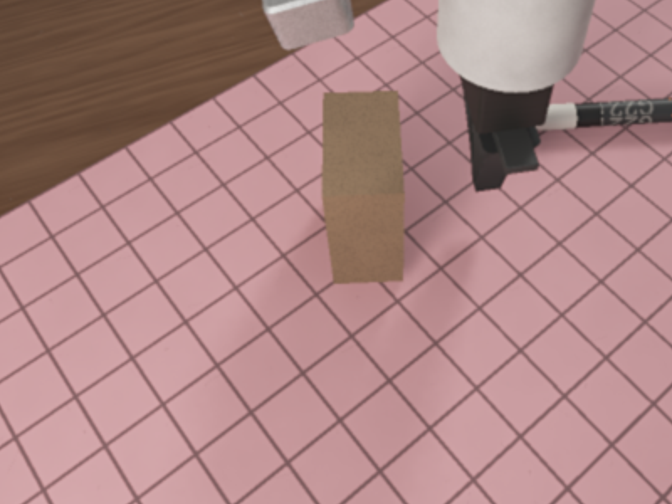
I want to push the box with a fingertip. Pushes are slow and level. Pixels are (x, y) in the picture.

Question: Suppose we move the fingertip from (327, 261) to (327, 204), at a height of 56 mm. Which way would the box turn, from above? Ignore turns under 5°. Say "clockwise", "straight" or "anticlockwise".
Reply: clockwise

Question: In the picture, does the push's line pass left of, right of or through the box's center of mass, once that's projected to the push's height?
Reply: Left of it

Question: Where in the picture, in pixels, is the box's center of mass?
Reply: (364, 190)

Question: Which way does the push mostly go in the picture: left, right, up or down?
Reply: up
